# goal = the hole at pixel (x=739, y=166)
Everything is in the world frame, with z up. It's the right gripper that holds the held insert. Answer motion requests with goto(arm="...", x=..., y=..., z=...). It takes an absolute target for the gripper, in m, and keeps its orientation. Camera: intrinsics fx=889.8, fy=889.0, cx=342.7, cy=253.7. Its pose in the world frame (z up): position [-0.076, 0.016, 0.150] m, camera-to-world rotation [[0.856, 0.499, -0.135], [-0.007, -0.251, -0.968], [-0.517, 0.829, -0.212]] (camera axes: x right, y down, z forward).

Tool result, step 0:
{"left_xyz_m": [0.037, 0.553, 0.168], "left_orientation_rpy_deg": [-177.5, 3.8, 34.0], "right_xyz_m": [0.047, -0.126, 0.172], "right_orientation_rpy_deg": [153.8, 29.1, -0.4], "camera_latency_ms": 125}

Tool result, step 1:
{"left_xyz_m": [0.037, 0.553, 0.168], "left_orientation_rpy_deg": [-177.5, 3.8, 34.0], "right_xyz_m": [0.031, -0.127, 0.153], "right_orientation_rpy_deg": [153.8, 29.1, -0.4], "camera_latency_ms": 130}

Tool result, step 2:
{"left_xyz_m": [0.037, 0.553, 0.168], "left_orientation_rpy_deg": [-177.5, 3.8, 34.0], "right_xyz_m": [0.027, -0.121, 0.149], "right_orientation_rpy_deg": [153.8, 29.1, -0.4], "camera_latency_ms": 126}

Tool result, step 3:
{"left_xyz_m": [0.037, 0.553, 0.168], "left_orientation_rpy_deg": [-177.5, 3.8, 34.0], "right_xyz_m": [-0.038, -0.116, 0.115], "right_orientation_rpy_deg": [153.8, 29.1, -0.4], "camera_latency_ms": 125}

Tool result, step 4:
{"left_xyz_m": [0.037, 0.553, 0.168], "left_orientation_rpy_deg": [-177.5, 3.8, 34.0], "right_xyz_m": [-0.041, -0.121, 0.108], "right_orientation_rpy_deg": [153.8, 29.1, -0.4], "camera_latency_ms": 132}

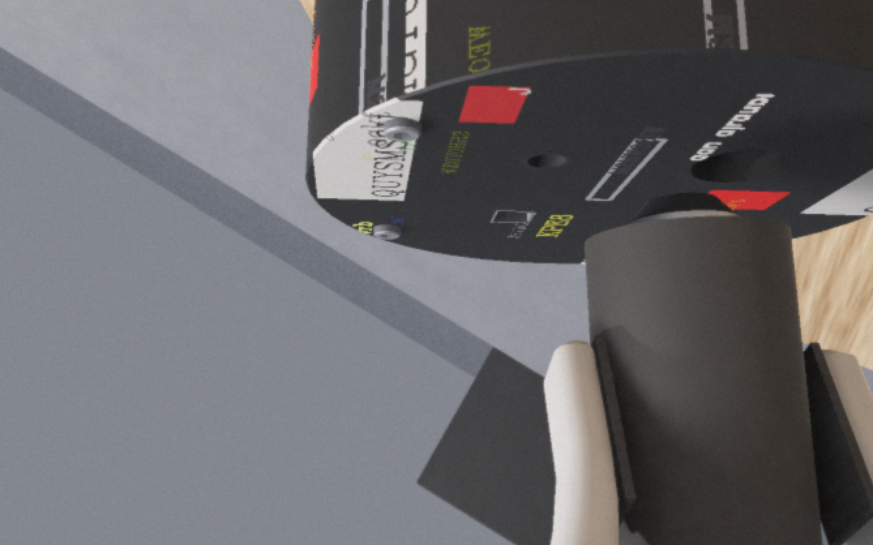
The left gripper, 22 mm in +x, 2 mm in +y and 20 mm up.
goto(arm="left", x=0.059, y=0.555, z=0.188)
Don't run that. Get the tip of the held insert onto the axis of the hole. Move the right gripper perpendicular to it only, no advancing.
goto(arm="right", x=-0.024, y=-0.142, z=0.099)
